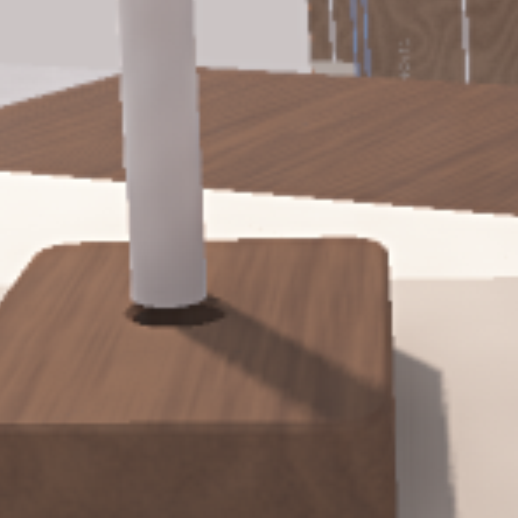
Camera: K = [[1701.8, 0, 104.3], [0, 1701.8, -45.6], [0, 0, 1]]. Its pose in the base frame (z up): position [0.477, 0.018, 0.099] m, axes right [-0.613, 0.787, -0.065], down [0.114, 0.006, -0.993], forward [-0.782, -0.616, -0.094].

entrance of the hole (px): [178, 310]
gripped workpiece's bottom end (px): [169, 295]
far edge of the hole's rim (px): [177, 296]
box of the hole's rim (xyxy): [132, 296, 225, 325]
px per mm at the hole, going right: 5.4
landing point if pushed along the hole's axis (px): [169, 297]
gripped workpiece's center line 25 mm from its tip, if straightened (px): [161, 166]
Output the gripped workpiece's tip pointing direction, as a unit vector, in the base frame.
[0.00, -0.02, -1.00]
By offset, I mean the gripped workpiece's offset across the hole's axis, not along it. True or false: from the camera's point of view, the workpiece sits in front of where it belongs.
False
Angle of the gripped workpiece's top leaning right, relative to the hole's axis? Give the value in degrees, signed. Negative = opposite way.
+1
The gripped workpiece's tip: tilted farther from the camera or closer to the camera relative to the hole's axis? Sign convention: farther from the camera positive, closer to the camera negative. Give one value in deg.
+1
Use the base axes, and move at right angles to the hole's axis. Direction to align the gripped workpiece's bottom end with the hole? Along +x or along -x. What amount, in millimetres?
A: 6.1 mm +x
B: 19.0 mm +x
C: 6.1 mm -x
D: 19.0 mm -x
A
